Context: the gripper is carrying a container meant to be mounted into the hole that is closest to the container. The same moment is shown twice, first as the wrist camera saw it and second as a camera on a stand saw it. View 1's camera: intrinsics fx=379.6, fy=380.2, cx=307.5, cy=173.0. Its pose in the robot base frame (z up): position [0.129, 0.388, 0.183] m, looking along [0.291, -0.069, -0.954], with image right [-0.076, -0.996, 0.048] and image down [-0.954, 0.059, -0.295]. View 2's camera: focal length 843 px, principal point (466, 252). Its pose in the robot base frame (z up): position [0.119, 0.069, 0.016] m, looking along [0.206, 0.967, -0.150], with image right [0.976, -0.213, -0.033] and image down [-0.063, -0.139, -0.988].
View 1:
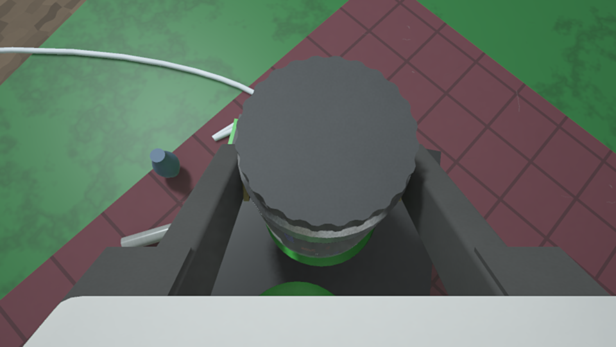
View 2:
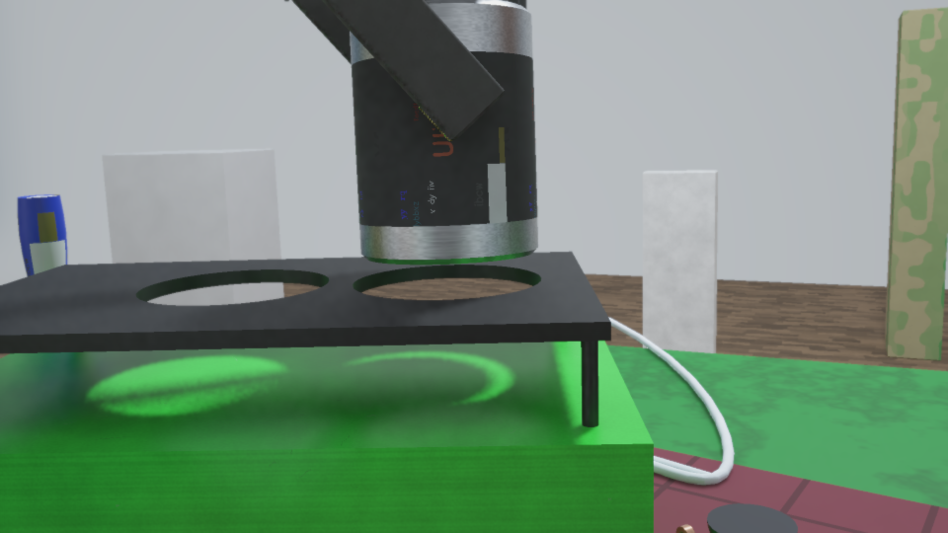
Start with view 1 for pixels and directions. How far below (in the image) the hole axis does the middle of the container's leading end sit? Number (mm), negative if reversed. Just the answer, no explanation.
-1.7
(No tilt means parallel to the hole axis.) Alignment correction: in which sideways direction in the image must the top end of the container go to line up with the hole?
Right
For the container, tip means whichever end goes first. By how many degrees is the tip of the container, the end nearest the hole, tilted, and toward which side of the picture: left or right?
2.8° to the right
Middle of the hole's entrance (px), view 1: (321, 207)
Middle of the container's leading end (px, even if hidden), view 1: (318, 201)
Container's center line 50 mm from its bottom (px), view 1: (321, 176)
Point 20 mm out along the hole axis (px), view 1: (323, 199)
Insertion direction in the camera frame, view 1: [-0.05, 0.30, 0.95]
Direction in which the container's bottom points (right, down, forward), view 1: [0.00, 0.30, 0.95]
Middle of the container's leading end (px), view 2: (450, 254)
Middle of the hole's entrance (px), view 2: (447, 280)
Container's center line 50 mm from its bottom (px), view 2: (444, 116)
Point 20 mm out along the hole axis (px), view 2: (445, 225)
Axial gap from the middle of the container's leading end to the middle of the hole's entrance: 9.1 mm
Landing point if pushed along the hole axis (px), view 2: (451, 279)
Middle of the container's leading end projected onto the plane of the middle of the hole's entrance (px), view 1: (317, 204)
